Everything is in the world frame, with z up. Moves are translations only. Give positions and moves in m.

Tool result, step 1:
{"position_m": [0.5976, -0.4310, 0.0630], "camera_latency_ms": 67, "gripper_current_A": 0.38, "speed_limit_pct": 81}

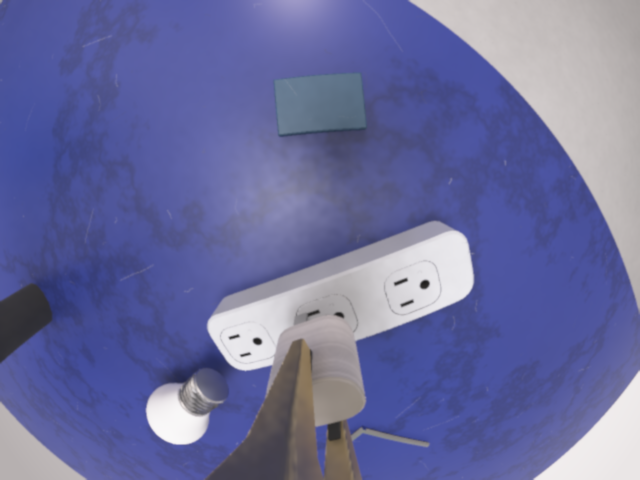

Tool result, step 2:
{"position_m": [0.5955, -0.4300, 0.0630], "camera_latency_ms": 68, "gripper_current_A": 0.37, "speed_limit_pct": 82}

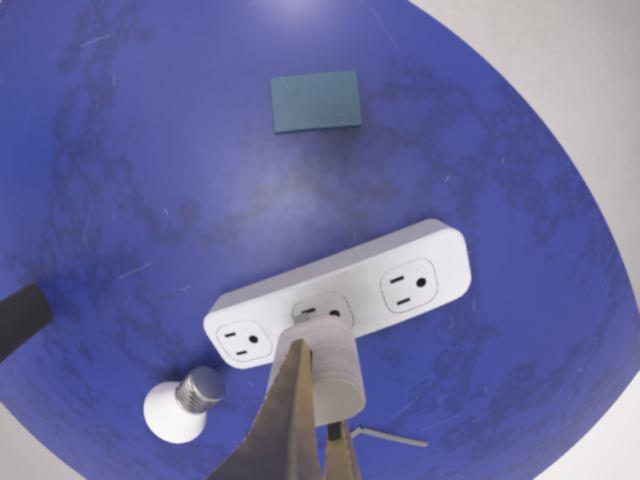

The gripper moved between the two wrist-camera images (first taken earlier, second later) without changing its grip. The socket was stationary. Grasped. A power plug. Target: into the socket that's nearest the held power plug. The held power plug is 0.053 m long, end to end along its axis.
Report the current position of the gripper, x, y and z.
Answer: [0.5955, -0.4300, 0.0630]
